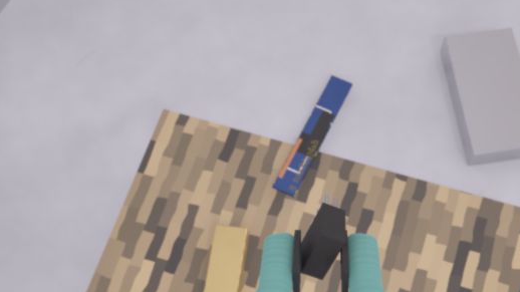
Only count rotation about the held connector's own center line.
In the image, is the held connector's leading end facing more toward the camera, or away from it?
away

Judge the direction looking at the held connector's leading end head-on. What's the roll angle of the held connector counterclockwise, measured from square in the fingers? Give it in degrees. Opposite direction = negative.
24

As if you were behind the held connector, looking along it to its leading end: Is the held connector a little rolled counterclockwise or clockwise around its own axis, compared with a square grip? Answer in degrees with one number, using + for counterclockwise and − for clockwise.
-24
